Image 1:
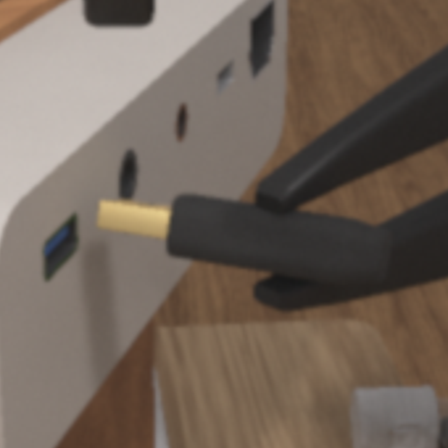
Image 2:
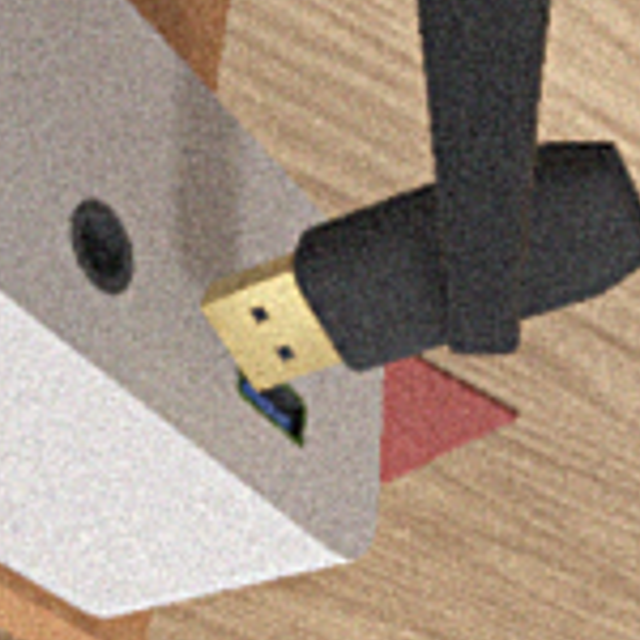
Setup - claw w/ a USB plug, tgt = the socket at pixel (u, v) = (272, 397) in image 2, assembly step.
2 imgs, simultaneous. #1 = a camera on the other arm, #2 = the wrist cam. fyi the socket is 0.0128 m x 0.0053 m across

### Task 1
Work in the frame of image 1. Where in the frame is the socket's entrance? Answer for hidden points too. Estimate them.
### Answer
[61, 246]

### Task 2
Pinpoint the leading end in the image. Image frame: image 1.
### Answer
[109, 213]

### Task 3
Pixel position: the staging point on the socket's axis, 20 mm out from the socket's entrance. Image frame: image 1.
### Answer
[184, 261]

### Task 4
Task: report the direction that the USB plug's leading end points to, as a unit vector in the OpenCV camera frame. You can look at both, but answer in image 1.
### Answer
[-0.95, -0.15, 0.28]

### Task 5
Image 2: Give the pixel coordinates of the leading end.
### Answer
[232, 337]

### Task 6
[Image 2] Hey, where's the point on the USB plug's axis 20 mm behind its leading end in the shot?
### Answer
[398, 278]

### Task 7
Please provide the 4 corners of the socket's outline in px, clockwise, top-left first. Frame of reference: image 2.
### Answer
[243, 349], [303, 404], [300, 443], [239, 389]

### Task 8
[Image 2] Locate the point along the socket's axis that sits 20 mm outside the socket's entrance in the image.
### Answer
[429, 352]

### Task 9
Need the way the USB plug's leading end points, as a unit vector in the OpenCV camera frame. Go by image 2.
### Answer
[-0.91, 0.22, 0.36]

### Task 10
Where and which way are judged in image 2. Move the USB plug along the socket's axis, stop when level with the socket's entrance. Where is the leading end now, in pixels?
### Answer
[206, 346]

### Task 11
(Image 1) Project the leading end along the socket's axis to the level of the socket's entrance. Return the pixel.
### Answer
[90, 211]

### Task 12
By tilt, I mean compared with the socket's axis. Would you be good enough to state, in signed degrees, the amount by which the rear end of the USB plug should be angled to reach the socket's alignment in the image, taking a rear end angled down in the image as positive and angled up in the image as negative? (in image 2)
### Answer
+2°

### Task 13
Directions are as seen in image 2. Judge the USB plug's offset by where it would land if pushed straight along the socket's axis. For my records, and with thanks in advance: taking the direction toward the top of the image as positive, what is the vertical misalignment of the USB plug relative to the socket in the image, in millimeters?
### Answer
+8 mm

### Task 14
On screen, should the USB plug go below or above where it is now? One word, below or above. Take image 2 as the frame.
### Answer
below

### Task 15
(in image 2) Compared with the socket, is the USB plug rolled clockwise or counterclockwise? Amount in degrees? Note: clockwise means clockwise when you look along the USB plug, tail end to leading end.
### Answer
clockwise, 21°

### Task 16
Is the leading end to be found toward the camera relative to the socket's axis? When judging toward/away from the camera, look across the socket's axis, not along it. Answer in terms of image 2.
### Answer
yes

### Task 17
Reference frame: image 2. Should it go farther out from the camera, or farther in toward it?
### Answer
Farther out from the camera, 11 mm.

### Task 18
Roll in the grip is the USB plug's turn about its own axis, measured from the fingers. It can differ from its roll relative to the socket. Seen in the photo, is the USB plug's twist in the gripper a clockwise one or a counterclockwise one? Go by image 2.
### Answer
It's a clockwise twist.

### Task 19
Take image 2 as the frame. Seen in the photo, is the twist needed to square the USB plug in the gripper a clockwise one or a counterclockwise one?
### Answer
It's a counterclockwise twist.
